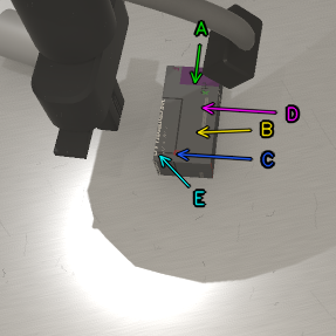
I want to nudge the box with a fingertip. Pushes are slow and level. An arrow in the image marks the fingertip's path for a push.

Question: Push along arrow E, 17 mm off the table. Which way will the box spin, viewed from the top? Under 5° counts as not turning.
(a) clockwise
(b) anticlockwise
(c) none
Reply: a
